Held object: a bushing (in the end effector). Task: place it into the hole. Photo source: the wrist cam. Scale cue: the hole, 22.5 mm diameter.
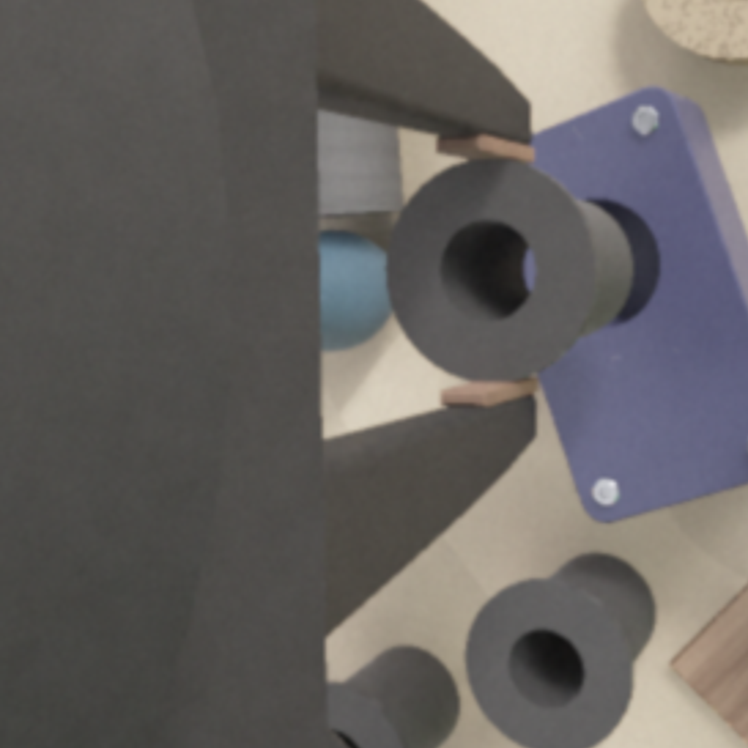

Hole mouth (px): [596, 263]
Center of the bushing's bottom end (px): [564, 269]
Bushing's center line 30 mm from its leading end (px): [494, 270]
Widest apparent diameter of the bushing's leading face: 140 px
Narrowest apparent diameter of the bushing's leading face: 132 px
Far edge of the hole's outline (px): [535, 273]
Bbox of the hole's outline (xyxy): [535, 198, 660, 328]
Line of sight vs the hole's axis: 17 degrees
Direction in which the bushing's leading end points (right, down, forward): [0.35, -0.01, 0.94]
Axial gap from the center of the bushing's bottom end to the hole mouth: 17.5 mm
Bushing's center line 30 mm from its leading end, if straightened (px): [494, 279]
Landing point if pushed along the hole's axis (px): [596, 264]
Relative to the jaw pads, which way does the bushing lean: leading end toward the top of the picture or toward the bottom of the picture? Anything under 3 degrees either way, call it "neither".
neither
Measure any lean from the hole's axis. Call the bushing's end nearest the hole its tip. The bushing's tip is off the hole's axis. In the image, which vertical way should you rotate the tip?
Up
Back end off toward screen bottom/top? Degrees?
Toward screen top, 2°
